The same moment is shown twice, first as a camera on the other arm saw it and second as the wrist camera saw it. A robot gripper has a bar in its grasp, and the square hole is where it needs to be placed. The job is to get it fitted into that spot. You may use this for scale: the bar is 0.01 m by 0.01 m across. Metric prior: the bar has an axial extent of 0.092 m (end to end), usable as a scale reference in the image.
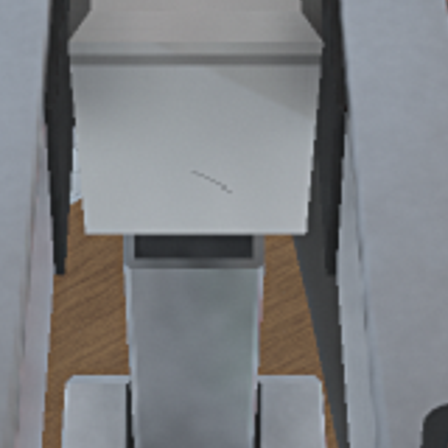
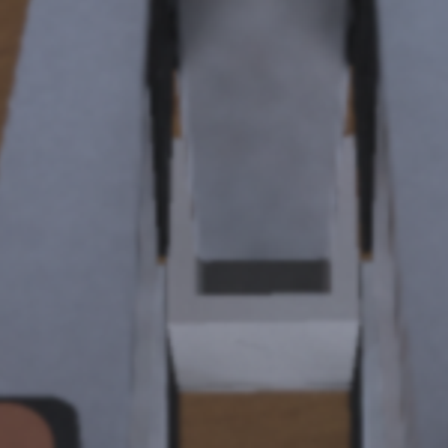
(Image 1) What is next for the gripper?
It's lined up and straight, so slide it straight in.
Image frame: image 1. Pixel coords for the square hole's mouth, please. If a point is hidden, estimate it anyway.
x=195, y=137
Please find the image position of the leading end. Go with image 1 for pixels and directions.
x=194, y=205
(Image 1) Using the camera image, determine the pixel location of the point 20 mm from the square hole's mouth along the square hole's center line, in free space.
x=195, y=269
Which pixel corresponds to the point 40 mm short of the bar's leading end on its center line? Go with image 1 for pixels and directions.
x=193, y=421
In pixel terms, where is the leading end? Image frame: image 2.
x=263, y=192
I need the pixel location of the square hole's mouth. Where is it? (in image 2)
x=262, y=228
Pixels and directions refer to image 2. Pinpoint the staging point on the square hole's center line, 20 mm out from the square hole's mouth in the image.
x=261, y=146
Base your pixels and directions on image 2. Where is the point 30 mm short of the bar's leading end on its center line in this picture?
x=262, y=45
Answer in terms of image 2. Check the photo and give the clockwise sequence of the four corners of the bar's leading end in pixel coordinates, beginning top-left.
x=195, y=128, x=330, y=126, x=333, y=258, x=194, y=260
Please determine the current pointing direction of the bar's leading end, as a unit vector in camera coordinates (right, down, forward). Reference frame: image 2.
[-0.01, 0.45, 0.89]
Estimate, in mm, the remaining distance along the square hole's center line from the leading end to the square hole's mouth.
9.6 mm
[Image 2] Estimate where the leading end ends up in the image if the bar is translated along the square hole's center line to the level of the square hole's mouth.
x=264, y=229
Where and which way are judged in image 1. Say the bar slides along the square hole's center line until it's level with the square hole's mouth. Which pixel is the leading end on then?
x=193, y=138
